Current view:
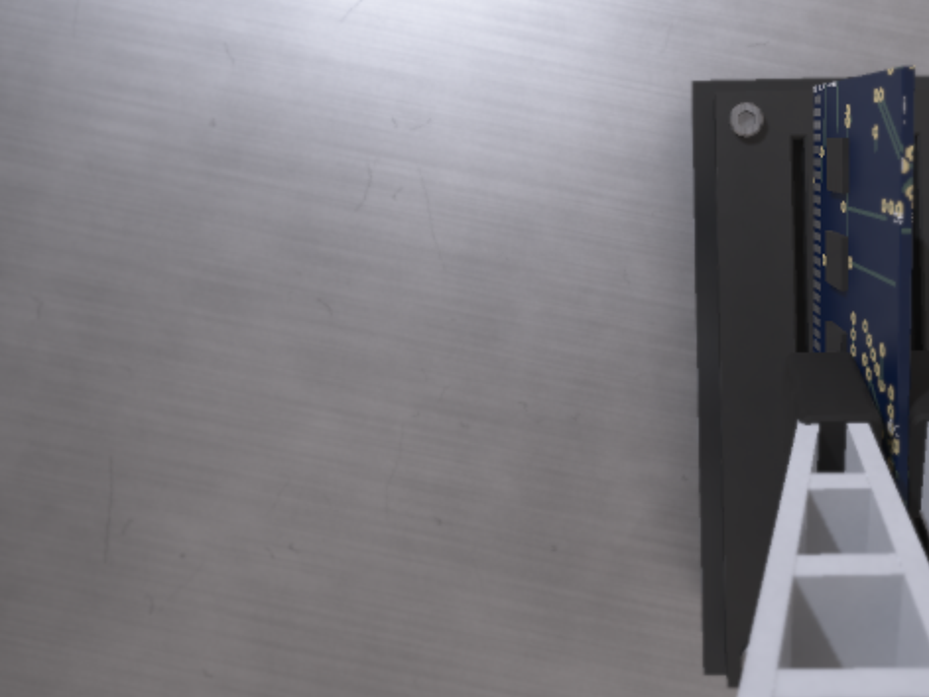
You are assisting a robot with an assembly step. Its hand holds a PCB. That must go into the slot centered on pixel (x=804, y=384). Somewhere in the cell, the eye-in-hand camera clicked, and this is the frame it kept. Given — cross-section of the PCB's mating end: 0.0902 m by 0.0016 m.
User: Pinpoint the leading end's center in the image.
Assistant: [817, 358]
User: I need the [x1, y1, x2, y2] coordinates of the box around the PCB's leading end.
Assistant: [811, 100, 823, 600]
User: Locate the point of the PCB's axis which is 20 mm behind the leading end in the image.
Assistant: [858, 398]
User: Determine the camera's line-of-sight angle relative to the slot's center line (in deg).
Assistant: 14
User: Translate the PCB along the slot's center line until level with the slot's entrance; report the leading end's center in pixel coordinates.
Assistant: [806, 346]
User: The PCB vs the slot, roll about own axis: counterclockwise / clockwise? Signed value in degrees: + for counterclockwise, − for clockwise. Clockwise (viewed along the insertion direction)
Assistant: 0
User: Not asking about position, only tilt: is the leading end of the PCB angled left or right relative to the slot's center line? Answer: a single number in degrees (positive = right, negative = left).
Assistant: -8
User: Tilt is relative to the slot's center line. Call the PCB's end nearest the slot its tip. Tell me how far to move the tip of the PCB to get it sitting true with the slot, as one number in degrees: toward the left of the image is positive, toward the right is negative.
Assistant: -8°
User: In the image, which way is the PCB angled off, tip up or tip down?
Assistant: Tip up
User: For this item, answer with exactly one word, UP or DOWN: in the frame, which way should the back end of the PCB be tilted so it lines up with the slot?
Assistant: UP
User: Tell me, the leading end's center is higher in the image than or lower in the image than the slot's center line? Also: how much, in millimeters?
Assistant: 7.0 mm higher
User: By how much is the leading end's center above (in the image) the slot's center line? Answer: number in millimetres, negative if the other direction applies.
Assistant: 7.0
